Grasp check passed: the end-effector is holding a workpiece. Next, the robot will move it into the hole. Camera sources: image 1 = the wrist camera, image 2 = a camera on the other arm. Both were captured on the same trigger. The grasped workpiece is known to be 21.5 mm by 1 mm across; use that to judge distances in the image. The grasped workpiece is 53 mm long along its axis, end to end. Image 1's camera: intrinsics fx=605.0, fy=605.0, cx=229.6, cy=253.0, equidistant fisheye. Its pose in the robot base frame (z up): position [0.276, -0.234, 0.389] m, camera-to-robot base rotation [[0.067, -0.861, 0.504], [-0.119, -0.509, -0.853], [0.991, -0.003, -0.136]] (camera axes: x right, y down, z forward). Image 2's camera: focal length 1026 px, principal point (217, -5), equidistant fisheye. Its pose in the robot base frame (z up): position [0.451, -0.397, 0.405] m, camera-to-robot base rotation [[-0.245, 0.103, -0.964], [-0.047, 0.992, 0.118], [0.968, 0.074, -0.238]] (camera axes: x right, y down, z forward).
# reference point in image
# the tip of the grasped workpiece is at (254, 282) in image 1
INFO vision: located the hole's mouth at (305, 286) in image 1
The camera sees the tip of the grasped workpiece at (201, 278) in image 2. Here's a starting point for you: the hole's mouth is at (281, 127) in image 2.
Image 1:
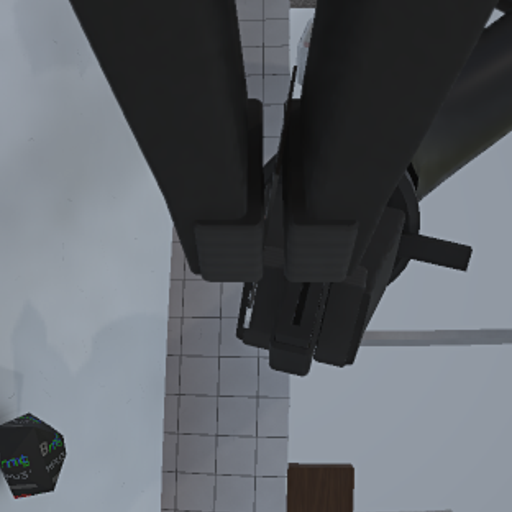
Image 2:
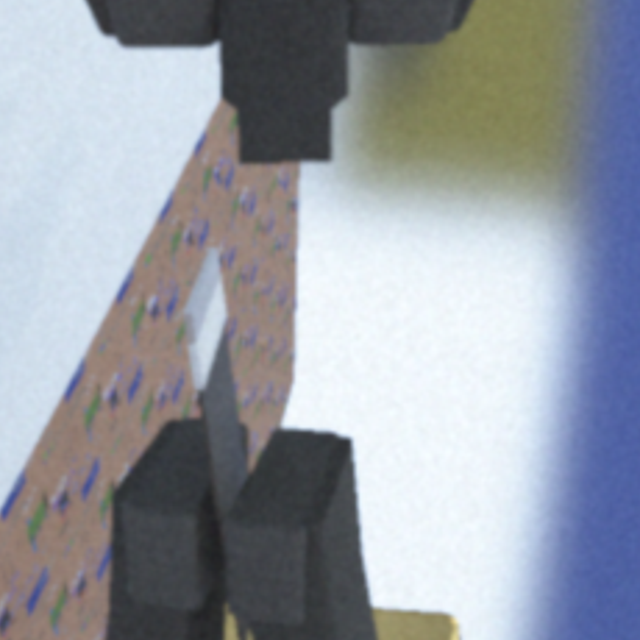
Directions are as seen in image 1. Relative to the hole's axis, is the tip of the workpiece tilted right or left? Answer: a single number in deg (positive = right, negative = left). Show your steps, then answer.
Tip at (254, 282)
50 mm back along its center line: (284, 129)
If it were straight, that would be at (249, 122)
The difference has a component of 34.9 px right
At about 6.86 px/mm, that's 34.9 / 6.86 = 5.1 mm
Its rear end leans asin(5.1 / 50) = 6° that way, so its tip points left
Answer: -6
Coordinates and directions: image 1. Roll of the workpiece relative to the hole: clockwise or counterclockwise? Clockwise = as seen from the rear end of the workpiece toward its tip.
Counterclockwise
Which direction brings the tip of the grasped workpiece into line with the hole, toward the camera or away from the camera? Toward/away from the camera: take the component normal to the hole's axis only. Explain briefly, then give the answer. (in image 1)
Image 1: tip at (254, 282), hole at (305, 286)
Image 2: tip at (201, 278), hole at (281, 127)
Let g be the gap along the axis, d the offset away from image 1's camera, and s the offset to the right in image 1
s ≈ -12.1 mm
In image 1 it looks -0.7 mm out along the axis: 0.46 g + 0.88 d + 0.07 s = -0.7
In image 2 it looks 18.6 mm out along the axis: 0.97 g + 0.22 d + 0.04 s = 18.6
Solving: g = 22.3 mm, d = -11.5 mm
Answer: Away
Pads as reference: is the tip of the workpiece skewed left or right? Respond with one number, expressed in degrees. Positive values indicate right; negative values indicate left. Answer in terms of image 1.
-5
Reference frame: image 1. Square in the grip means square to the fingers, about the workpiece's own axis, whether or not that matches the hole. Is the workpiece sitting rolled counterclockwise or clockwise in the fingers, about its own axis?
Clockwise
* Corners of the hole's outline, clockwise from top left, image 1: (311, 249), (317, 250), (299, 325), (292, 323)
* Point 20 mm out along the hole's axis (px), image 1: (311, 245)
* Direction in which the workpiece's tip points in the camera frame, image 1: [-0.05, 0.48, 0.87]
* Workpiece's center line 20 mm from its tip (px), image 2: (221, 417)
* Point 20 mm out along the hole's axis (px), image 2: (283, 302)
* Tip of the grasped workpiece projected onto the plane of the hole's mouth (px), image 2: (196, 102)
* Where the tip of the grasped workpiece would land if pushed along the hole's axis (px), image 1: (255, 324)
